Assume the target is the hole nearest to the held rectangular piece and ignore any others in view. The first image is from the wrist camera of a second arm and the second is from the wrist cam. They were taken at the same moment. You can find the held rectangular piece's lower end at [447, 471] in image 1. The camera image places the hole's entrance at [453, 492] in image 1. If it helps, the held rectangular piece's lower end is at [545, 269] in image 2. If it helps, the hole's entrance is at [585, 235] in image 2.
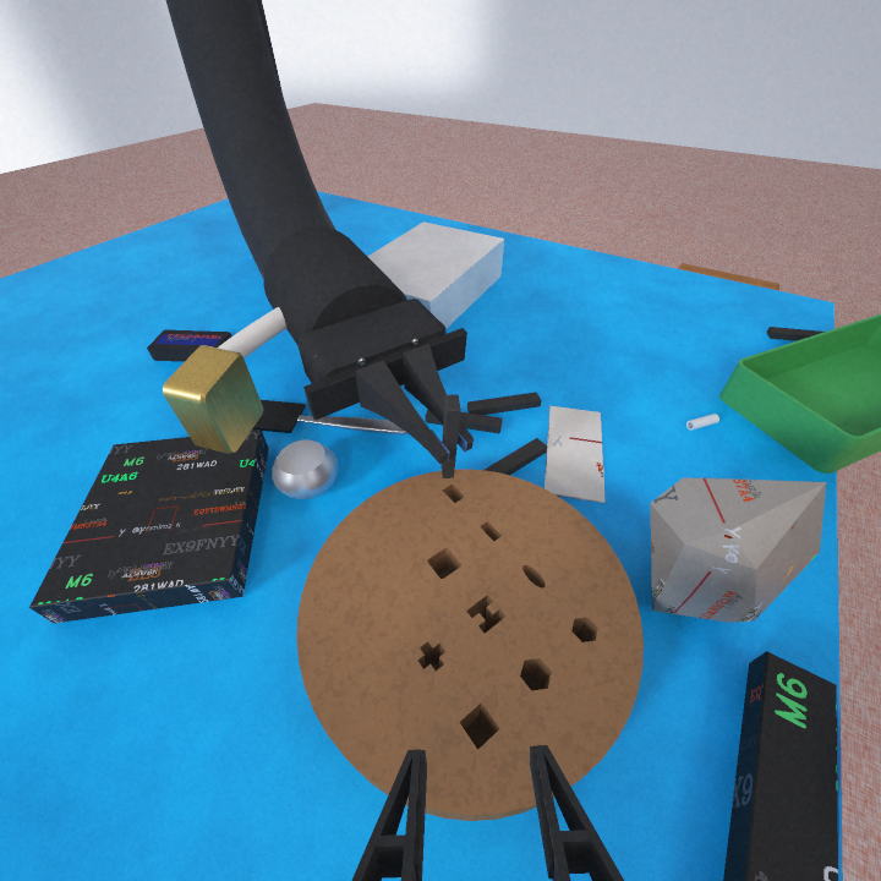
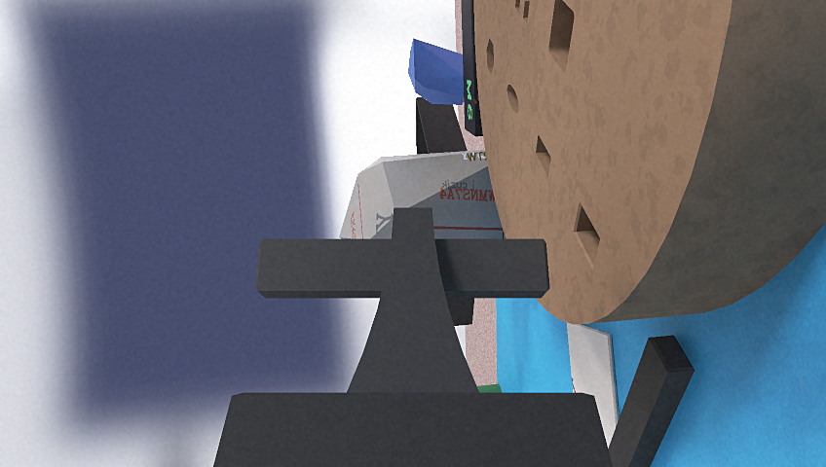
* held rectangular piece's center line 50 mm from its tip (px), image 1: [452, 410]
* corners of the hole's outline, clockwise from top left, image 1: [442, 489], [452, 483], [465, 496], [454, 502]
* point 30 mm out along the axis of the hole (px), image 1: [454, 457]
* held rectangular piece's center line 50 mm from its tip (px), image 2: [290, 269]
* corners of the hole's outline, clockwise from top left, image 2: [579, 204], [599, 238], [592, 267], [574, 231]
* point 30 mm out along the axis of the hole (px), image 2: [442, 246]
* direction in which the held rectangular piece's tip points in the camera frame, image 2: [1.00, 0.00, 0.00]
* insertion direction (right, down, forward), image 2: [0.99, -0.08, 0.07]
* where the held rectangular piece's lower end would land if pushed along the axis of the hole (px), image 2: [598, 264]
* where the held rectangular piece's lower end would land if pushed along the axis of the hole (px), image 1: [447, 483]

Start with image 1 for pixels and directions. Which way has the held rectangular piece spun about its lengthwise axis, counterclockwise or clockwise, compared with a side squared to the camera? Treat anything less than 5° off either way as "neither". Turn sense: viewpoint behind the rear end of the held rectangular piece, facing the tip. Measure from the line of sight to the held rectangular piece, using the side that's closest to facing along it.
counterclockwise

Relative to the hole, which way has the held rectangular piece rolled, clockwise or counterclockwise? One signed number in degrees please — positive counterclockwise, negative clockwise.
-31

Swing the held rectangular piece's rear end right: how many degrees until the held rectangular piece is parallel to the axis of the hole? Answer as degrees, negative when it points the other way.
-3

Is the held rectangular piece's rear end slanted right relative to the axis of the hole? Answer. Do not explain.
yes

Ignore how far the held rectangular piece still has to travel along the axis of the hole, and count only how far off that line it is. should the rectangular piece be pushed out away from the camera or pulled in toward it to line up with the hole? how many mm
pulled in toward the camera, 6.9 mm

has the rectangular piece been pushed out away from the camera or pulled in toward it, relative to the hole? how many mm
pushed out away from the camera, 6.9 mm

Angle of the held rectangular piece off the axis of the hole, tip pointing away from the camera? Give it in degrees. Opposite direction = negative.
+5

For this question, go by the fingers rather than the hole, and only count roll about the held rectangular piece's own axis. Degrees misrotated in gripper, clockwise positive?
+28°

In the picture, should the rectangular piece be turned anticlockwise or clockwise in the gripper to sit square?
anticlockwise

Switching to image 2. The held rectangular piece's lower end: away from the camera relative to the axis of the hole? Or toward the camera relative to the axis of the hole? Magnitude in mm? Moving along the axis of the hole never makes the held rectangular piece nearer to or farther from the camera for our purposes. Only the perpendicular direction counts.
toward, 4.9 mm

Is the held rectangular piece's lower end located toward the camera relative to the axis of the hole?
yes
